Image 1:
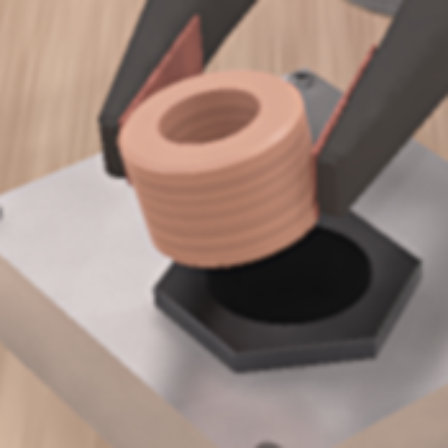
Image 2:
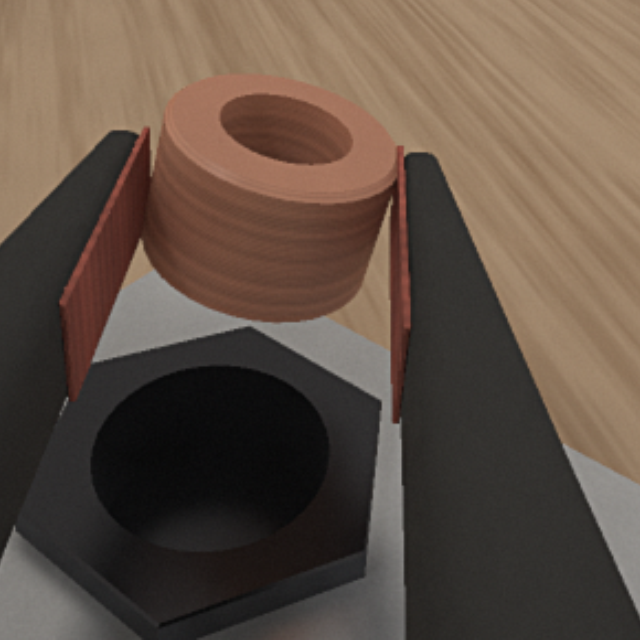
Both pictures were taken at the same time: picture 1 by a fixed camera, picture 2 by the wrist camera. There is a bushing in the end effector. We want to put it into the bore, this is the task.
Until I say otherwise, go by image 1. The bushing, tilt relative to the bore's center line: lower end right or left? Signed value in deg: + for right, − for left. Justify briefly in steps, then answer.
Lower end at (236, 212)
20 mm back along its center line: (211, 125)
If it were straight, that would be at (230, 125)
The difference has a component of 18.8 px left
At about 5.25 px/mm, that's 18.8 / 5.25 = 3.6 mm
Its tail end leans asin(3.6 / 20) = 10° that way, so its lower end points right
Final answer: 10

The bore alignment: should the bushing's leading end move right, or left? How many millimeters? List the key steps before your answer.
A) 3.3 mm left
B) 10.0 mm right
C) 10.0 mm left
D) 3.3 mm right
Lower end at (236, 212), bore at (288, 272)
Gap along the axis ≈ 26.4 mm
Pushed straight in, it lands at (244, 317)
Its miss has a component of 47.2 px left
Scale that way ≈ 4.71 px/mm
Offset = 47.2 / 4.71 = 10.0 mm
Final answer: B

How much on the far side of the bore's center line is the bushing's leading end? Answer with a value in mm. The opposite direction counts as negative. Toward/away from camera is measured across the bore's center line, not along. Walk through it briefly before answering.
Image 1: lower end at (236, 212), bore at (288, 272)
Image 2: lower end at (256, 245), bore at (212, 448)
Let g be the gap along the axis, d the offset away from image 1's camera, and s the offset to the right in image 1
s ≈ -10.0 mm
In image 1 it looks 12.2 mm out along the axis: 0.8 g + 0.6 d + 0.01 s = 12.2
In image 2 it looks 29.9 mm out along the axis: 0.68 g - 0.72 d - 0.15 s = 29.9
Solving: g = 26.3 mm, d = -14.6 mm
Final answer: -14.6

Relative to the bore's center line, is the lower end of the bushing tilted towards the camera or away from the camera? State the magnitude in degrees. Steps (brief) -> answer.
If it were straight, the bushing would be seen about 55° from end-on
It's seen about 59° from end-on
Its tail end leans 59 - 55 = 4° away from the camera, so its lower end points towards the camera
Final answer: 4° towards
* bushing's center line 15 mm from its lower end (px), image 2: (276, 166)
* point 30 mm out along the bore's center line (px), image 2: (212, 294)
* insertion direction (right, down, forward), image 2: [-0.07, 0.89, 0.46]
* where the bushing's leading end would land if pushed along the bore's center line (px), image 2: (253, 371)

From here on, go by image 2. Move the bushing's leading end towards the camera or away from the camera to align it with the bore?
towards

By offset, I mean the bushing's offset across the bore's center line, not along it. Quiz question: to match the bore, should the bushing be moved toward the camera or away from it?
Toward it
